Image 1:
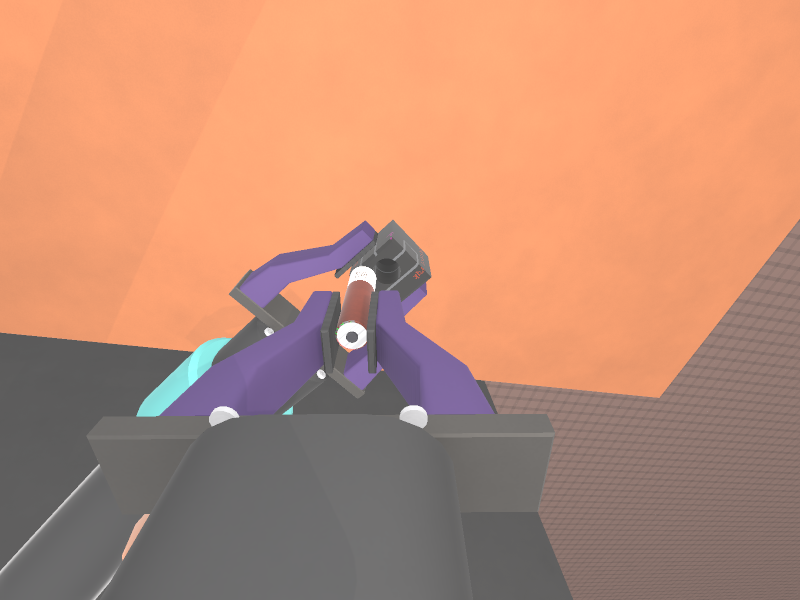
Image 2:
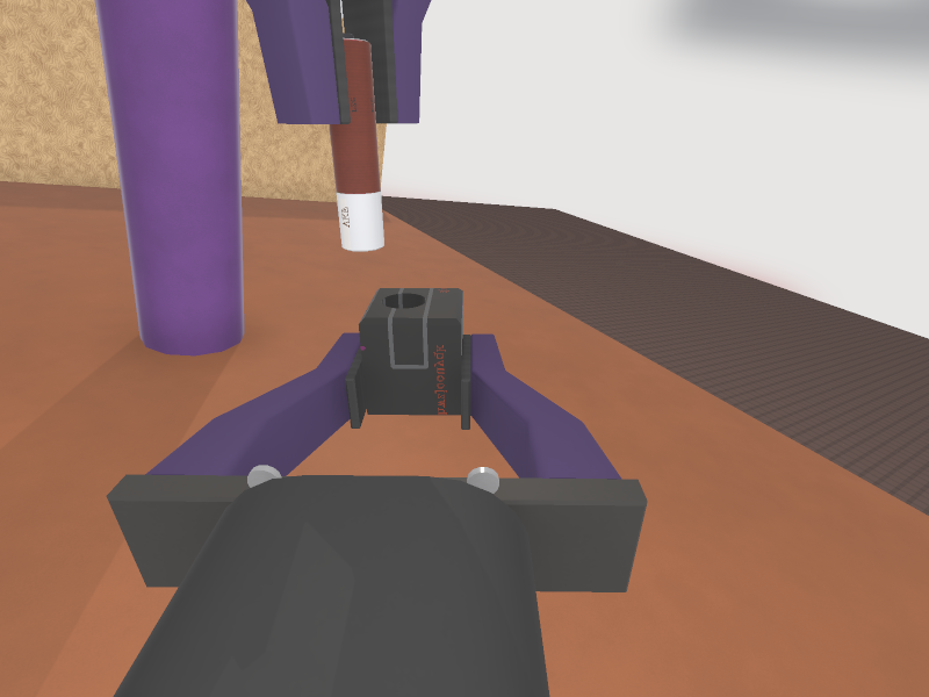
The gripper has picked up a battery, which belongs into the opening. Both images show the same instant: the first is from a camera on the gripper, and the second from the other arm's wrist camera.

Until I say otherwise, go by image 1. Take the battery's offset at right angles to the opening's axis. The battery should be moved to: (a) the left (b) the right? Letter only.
b
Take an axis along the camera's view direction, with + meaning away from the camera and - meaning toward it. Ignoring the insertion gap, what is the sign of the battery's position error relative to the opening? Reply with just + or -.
-
